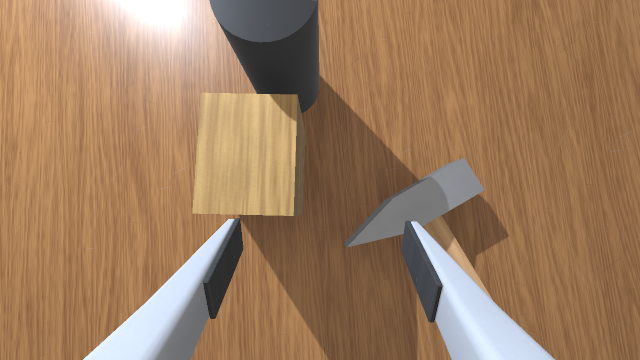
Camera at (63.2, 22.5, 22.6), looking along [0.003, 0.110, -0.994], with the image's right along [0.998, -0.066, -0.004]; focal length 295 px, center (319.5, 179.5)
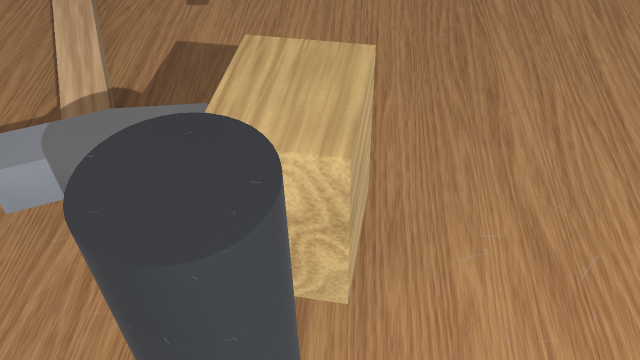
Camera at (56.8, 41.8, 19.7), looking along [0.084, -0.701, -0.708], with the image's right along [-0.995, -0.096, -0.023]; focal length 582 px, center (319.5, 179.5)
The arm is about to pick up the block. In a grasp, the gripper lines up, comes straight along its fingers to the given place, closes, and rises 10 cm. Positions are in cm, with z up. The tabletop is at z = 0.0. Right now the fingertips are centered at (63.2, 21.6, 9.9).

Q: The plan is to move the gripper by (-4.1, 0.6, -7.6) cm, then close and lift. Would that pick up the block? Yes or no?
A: No
